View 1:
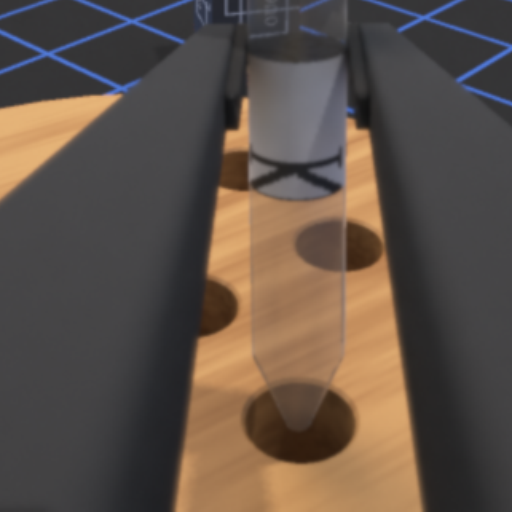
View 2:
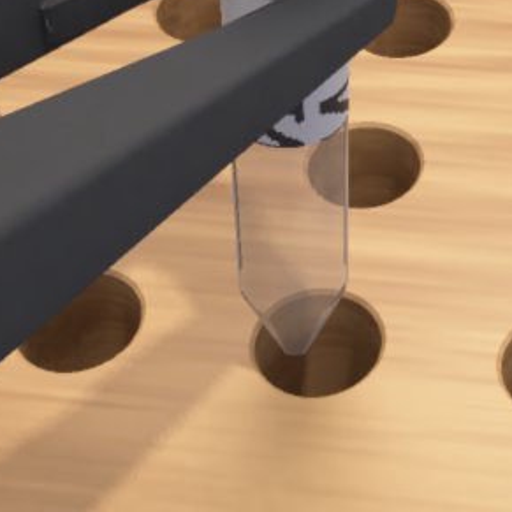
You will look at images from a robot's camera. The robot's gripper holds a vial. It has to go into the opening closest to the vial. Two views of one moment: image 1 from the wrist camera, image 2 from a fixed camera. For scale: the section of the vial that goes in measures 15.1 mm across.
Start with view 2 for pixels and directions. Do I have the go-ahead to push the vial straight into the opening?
Not yet. Swing the vial's rear end 5° to the left and 5° toward the viewer, pivoting on its tip. Shift the vial 3 mm to the right and 2 mm away from the viewer. Then push it straight in.
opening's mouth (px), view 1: (300, 418)
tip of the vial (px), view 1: (298, 423)
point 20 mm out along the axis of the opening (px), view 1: (302, 319)
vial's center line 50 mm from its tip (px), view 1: (297, 139)
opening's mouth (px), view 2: (317, 341)
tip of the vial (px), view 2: (295, 346)
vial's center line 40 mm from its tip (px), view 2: (289, 130)
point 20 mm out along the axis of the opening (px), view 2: (305, 252)
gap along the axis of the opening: 2 mm
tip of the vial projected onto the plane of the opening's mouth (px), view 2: (297, 355)
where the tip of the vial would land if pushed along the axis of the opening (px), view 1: (298, 434)
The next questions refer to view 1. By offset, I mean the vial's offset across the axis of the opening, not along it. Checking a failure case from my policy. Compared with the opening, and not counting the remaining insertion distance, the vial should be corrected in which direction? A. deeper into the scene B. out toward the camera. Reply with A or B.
A
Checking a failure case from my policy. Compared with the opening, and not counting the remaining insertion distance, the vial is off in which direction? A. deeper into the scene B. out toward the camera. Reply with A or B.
B
